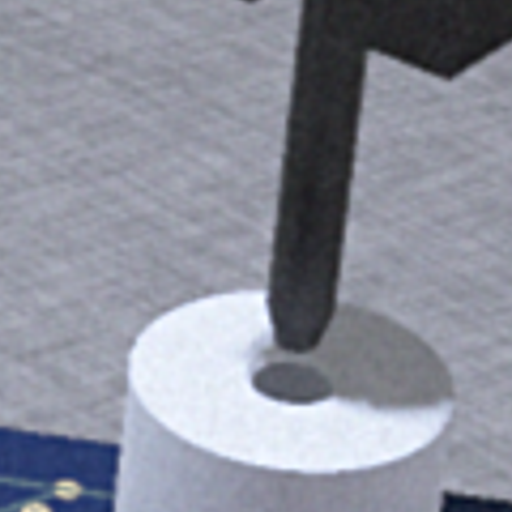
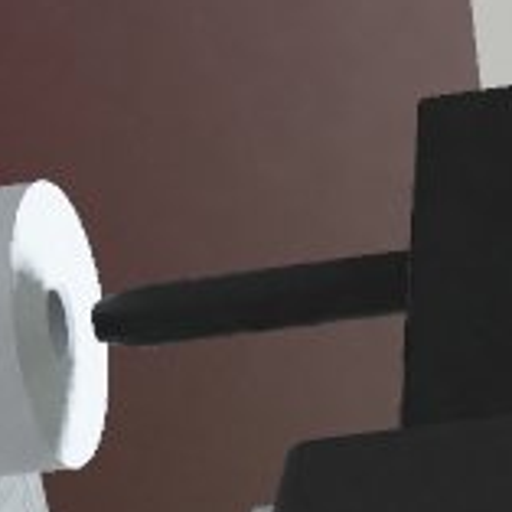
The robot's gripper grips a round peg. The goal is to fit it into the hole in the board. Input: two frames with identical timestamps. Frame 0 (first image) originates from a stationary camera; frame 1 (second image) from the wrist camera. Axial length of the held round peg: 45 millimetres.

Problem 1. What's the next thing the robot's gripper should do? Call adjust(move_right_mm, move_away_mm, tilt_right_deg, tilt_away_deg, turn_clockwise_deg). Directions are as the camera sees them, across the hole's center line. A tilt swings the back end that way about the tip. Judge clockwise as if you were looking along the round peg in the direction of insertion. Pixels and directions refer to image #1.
adjust(0.1, -0.2, 0, 0, 0)
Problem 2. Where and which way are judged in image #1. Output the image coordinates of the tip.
[296, 340]
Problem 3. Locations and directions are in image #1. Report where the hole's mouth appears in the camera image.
[293, 378]
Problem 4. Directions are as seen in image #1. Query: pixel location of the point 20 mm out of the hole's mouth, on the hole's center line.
[330, 77]
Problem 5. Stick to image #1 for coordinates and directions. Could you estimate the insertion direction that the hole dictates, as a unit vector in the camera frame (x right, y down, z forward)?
[-0.11, 0.87, 0.49]
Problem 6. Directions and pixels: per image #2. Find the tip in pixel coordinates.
[98, 322]
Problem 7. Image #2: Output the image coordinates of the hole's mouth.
[61, 323]
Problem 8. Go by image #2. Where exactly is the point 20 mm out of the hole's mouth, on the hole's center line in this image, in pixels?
[359, 283]
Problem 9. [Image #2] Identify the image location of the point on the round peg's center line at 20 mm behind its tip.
[396, 282]
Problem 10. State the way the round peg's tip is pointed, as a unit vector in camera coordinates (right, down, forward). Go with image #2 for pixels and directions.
[-0.98, 0.14, 0.12]
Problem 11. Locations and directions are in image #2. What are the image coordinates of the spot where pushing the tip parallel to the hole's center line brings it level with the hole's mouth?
[62, 327]
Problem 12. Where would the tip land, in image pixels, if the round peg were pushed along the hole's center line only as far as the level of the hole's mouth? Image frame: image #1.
[291, 376]
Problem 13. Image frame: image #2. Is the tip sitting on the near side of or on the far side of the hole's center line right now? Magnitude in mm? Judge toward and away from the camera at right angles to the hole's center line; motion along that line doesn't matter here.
0 mm
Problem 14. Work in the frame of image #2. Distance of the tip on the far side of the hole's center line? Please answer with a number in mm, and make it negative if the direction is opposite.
0
